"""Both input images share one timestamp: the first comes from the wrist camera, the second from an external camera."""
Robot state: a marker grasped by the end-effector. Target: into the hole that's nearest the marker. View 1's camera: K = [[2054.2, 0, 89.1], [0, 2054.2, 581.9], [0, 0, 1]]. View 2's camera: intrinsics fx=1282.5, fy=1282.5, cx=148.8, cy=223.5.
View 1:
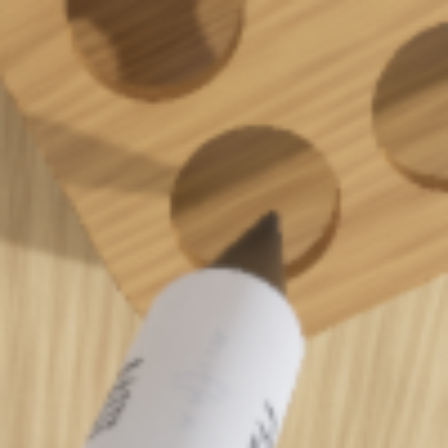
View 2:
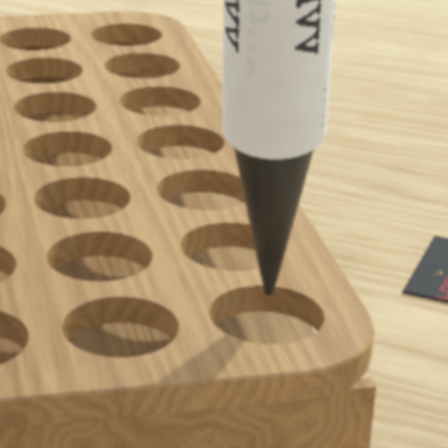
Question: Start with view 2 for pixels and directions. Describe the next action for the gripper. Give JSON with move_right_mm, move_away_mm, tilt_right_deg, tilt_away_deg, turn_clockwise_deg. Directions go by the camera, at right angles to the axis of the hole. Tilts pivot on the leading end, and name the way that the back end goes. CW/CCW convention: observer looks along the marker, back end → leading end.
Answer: {"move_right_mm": -0.2, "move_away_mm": -1.9, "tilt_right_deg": 1, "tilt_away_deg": 13, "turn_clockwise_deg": 0}
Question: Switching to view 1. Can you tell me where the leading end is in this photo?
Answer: [272, 217]
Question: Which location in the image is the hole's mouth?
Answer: [255, 209]
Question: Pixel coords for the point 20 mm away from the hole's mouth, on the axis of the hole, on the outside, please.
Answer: [267, 269]
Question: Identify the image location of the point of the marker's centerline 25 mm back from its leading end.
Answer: [240, 298]
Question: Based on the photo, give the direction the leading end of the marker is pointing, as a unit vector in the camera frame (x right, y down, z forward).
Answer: [0.22, -0.51, 0.83]
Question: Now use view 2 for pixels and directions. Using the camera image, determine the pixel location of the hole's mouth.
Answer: [266, 313]
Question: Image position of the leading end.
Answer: [268, 292]
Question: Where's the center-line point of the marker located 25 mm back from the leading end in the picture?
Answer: [272, 185]
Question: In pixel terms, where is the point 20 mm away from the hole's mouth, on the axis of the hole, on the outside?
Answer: [272, 216]
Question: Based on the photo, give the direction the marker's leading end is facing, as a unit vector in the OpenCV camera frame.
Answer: [0.03, 0.77, 0.63]
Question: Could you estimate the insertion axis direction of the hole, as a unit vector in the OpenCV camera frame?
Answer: [-0.01, 0.89, 0.45]
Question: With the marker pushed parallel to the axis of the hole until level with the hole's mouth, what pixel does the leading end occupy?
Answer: [268, 308]
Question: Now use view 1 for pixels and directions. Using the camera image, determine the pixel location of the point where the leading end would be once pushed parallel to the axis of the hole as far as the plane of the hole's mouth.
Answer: [270, 207]
